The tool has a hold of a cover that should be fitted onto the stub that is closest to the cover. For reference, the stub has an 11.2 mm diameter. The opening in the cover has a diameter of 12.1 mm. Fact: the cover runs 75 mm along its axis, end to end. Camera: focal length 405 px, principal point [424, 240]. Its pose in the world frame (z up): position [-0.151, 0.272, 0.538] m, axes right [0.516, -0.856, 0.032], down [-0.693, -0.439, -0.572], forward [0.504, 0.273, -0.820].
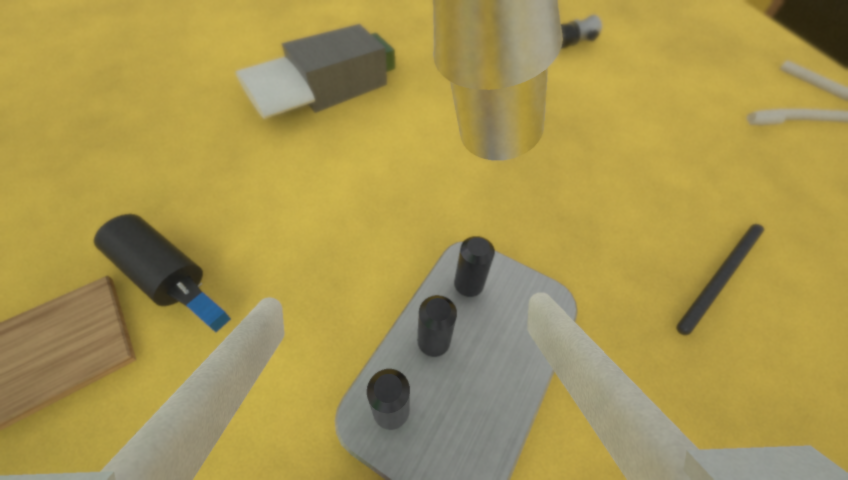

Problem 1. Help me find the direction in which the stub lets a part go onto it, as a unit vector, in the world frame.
[0.00, 0.00, -1.00]

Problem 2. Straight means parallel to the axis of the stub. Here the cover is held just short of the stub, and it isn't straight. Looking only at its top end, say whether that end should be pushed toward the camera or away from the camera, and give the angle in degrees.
Away from the camera, 9°

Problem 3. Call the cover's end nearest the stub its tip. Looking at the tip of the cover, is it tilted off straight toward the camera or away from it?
Away

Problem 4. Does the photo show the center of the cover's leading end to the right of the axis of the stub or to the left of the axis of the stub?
Left

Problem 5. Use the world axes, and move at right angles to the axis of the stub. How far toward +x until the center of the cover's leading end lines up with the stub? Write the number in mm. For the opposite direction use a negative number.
0.3

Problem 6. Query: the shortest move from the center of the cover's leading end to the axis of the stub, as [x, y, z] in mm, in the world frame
[0.3, -1.6, 0.0]

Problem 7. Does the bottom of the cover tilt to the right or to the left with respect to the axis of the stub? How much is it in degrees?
Right, 12 deg

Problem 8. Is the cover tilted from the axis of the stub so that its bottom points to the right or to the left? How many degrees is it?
Right, 12 deg

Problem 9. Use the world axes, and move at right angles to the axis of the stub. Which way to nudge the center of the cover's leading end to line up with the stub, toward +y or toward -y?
-y

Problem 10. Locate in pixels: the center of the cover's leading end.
[501, 128]

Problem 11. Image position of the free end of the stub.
[478, 246]

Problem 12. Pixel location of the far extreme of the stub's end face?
[480, 237]

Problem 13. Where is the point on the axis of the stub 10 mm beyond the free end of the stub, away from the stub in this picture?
[483, 227]

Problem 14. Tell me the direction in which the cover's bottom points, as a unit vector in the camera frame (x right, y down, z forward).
[0.21, 0.48, 0.85]

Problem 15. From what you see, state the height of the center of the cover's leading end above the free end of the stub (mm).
46.2 mm

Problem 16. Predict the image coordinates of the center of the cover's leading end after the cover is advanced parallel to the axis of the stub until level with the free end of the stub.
[473, 245]
